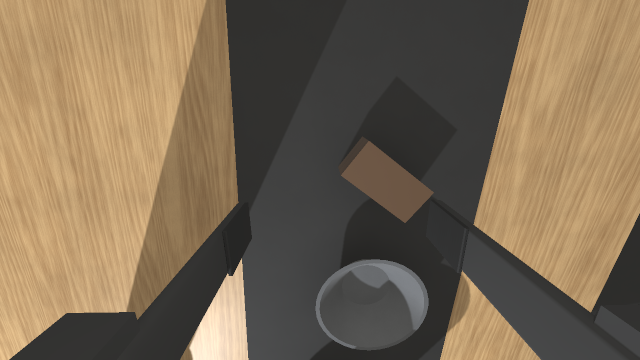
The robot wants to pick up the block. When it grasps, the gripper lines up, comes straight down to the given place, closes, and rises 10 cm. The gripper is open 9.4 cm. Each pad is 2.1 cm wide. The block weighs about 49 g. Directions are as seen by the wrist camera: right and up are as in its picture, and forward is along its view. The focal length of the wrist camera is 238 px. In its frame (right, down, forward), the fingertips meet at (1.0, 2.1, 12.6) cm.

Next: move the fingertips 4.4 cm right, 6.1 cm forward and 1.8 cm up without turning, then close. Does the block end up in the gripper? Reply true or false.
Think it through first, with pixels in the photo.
Open fingertips: (329, 184) and (448, 182)
Their height above the table: 1.7 cm
Way in: clear.
The fingers overlap it by 1.0 cm from their tips.
Width at the pads: 7.0 cm
Once gripped, the pads press on it head-on.
Weight: about 49 g
Center of mass: (383, 179), 0.2 cm horizontally from the middle of where it's gripped
The pads can hold that.
Answer: true
